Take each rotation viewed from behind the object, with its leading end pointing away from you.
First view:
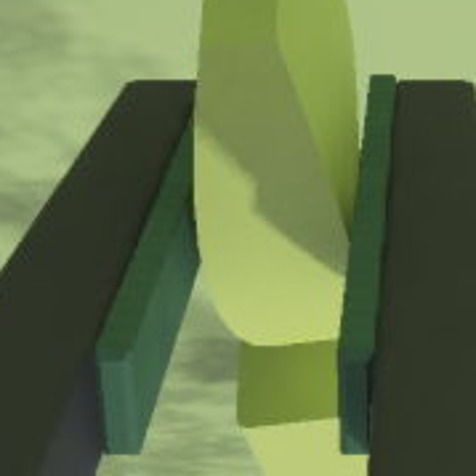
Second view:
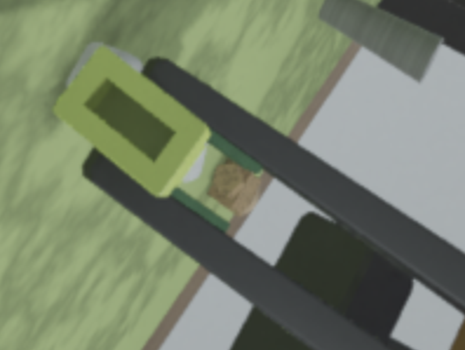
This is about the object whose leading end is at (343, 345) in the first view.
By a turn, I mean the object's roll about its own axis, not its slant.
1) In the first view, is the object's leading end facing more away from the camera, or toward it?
Away
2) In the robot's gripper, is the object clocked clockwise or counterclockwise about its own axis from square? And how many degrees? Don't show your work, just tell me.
Counterclockwise, 5°
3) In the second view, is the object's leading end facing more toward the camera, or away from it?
Toward
